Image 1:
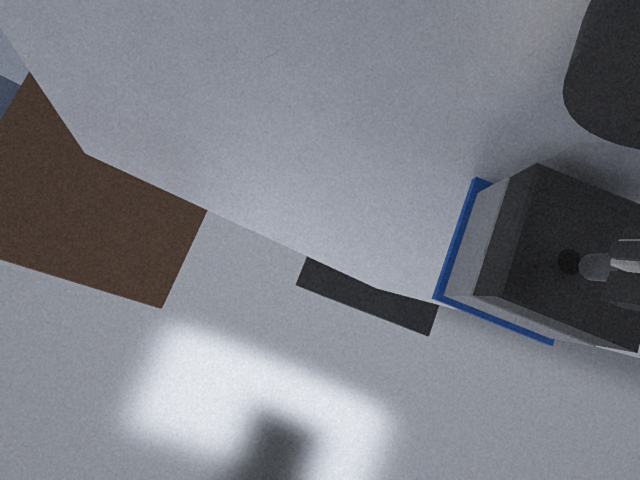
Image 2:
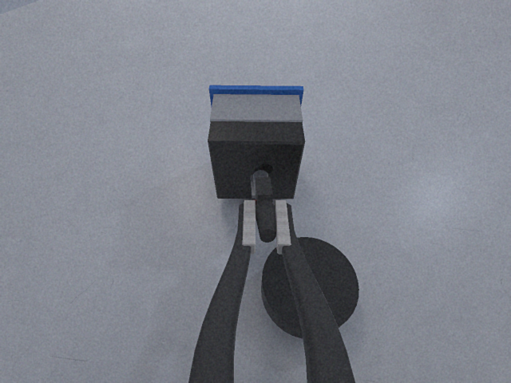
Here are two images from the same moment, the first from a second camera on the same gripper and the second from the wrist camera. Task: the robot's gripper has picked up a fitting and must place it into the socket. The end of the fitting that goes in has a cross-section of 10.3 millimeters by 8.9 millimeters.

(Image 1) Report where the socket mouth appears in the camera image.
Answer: (570, 262)

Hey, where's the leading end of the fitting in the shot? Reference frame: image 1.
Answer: (591, 267)

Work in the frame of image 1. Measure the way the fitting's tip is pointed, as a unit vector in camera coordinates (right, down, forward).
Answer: [0.05, 0.07, 1.00]

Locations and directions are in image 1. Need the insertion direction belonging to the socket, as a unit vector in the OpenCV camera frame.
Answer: [-0.06, 0.15, 0.99]

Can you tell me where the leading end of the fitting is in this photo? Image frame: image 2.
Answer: (260, 175)

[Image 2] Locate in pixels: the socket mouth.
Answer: (265, 169)

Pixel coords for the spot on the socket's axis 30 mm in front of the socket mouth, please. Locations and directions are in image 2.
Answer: (266, 211)

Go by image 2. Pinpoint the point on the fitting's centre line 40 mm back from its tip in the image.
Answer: (267, 232)

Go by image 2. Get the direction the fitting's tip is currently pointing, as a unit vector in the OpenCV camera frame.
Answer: [-0.07, -0.72, 0.69]

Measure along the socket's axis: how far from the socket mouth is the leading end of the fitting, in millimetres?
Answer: 6 mm

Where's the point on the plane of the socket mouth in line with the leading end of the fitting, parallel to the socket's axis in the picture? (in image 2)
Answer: (260, 167)

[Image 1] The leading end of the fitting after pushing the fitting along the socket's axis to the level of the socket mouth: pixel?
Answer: (577, 268)

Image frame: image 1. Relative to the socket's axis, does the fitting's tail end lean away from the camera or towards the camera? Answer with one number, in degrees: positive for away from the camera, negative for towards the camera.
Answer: -7

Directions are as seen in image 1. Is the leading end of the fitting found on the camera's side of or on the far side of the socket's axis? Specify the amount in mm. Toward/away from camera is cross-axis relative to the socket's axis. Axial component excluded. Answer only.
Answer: far side, 2 mm

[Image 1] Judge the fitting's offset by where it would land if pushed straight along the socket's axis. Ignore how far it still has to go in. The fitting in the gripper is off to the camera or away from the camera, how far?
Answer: Away from the camera, 2 mm.

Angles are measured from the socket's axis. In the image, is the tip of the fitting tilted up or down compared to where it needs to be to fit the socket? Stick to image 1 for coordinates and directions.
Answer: up

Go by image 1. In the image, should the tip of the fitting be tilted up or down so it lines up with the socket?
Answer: down

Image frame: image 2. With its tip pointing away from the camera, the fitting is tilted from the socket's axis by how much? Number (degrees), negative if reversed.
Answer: 6

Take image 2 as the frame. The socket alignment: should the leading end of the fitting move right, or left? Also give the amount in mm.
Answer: right, 3 mm

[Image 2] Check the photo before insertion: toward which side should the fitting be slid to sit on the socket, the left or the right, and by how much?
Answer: The right, 3 mm
